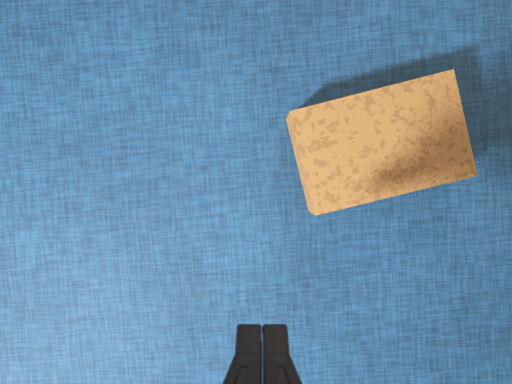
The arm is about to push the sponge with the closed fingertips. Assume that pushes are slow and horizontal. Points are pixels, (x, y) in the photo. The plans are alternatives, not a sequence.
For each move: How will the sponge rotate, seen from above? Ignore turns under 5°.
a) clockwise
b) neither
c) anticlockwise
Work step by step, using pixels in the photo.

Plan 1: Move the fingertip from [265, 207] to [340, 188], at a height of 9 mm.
Center of mass: [375, 145]
Looking along the push, its line passes 20 mm right of the center of mass.
Pushing on the right turns it counterclockwise.
Answer: c

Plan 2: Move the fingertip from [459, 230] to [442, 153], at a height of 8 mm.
Center of mass: [375, 145]
Looking along the push, its line passes 40 mm right of the center of mass.
Pushing on the right turns it counterclockwise.
Answer: c

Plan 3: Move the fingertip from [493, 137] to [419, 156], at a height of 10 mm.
Center of mass: [375, 145]
Looking along the push, its line passes 12 mm left of the center of mass.
Pushing on the left turns it clockwise.
Answer: a
